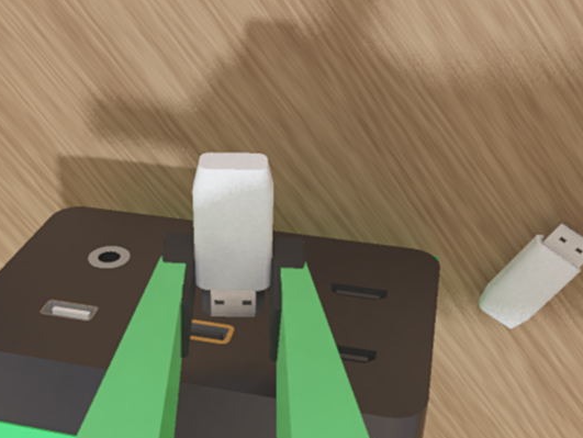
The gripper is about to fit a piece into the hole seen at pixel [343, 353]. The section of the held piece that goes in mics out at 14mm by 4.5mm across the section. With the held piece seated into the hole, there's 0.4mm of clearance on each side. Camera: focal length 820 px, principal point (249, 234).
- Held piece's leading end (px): (233, 310)
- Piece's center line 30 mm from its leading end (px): (233, 199)
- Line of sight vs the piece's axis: 50°
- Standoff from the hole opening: 10 mm
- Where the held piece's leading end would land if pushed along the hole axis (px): (233, 345)
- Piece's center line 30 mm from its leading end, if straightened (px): (233, 193)
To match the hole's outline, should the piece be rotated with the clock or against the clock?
with
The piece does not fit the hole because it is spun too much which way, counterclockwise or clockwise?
counterclockwise
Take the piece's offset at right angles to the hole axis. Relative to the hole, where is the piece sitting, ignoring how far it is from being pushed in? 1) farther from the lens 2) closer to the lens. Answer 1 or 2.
1
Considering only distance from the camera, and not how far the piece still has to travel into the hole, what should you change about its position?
Move it closer to the camera
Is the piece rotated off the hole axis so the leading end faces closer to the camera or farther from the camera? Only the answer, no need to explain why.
Farther
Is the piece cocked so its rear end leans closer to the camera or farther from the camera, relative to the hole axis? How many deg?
Closer, 4°
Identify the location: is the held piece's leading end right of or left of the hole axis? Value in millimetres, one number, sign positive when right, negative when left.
-26
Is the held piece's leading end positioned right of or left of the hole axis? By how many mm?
Left, 26 mm
